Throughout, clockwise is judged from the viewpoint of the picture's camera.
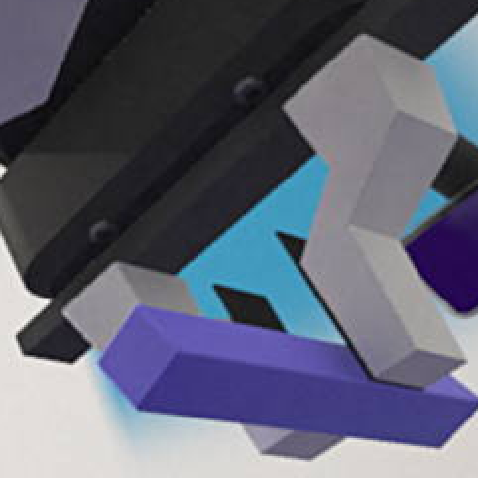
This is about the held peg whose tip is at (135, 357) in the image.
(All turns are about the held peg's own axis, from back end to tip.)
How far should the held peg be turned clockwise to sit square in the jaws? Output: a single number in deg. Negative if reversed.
+15.5

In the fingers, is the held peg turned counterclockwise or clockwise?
counterclockwise
